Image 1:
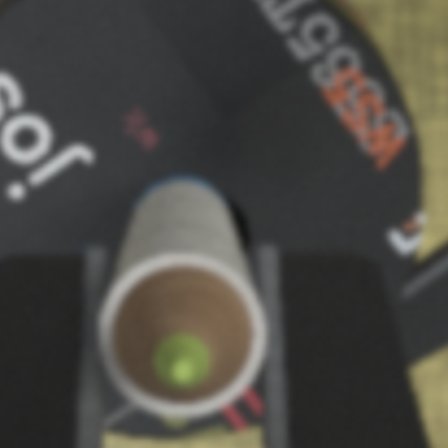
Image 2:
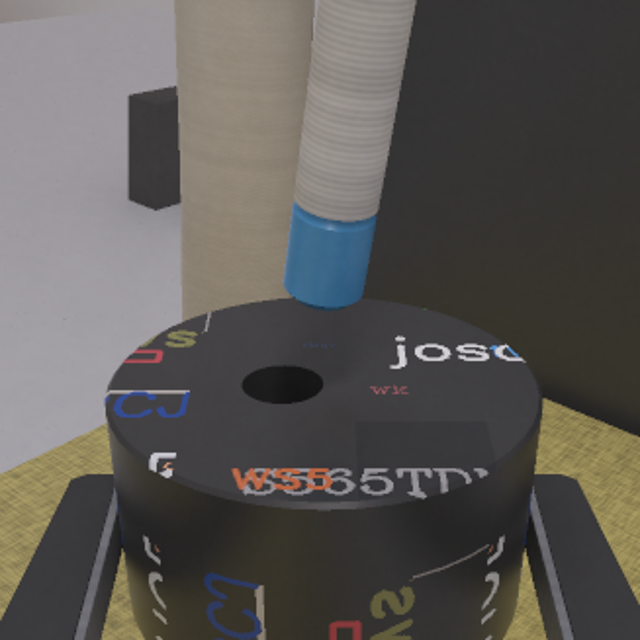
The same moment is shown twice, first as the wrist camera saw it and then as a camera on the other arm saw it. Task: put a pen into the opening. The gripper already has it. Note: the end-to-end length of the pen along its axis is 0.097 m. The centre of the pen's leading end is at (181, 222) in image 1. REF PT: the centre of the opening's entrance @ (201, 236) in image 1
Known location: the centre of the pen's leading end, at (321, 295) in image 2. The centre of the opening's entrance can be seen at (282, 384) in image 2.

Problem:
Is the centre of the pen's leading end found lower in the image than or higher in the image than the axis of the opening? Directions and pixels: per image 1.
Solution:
Higher
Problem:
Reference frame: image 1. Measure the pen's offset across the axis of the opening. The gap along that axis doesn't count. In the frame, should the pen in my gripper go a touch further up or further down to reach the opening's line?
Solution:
down
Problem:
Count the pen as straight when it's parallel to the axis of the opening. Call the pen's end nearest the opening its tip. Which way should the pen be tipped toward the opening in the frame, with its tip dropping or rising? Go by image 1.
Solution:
rising
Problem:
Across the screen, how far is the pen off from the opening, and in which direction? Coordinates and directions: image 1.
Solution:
1.7 mm to the left
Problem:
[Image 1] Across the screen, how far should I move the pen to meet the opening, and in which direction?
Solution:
1.7 mm to the right
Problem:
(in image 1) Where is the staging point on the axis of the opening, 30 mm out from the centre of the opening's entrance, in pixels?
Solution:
(204, 332)
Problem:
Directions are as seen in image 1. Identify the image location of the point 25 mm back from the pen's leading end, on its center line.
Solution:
(181, 244)
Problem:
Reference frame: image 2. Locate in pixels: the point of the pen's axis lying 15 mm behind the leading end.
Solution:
(345, 144)
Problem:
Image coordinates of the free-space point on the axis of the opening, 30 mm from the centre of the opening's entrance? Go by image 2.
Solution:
(275, 76)
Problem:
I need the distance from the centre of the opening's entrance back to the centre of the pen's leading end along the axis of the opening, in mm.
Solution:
10.0
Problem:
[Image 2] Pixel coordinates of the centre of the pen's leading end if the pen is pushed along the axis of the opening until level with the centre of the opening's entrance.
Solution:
(321, 387)
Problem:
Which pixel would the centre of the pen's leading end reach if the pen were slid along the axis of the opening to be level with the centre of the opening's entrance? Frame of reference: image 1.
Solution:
(181, 195)
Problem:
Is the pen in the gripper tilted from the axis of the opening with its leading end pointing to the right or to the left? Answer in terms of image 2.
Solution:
Left
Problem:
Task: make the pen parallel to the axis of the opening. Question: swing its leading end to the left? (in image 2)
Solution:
No
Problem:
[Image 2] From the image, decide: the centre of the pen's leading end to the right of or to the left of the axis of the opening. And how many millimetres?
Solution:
4.0 mm right
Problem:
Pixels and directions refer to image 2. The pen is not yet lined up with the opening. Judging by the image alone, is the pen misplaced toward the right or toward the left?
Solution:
Toward the right
